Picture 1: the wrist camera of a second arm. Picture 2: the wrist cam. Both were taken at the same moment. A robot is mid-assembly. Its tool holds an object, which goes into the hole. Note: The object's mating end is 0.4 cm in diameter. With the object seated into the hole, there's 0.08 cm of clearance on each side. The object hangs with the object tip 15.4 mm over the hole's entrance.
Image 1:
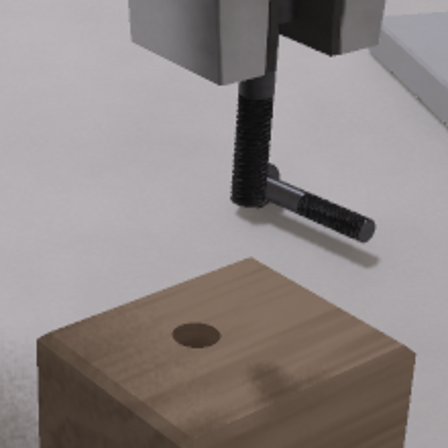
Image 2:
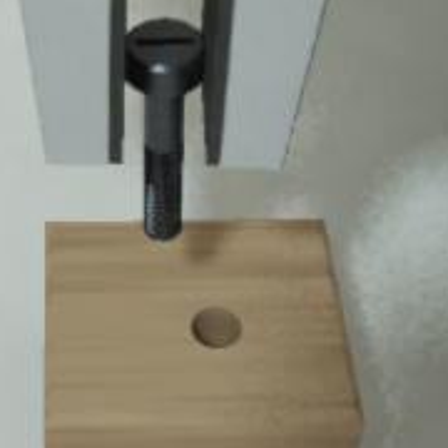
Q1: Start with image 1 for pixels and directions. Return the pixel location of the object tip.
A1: (247, 200)
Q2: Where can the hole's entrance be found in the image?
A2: (196, 335)
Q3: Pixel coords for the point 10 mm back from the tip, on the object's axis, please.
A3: (254, 116)
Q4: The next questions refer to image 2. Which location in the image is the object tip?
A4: (162, 228)
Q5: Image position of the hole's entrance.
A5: (216, 327)
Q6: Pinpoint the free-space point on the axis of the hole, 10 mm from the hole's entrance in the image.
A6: (222, 266)
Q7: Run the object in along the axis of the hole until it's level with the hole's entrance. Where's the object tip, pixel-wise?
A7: (157, 325)
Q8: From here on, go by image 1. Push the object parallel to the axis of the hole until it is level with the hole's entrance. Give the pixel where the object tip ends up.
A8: (241, 320)
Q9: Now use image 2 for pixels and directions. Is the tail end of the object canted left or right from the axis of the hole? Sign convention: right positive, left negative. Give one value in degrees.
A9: -1
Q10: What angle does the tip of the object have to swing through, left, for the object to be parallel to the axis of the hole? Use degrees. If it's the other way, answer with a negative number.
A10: 1
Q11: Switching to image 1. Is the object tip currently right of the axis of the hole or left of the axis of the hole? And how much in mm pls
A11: 5.1 mm right
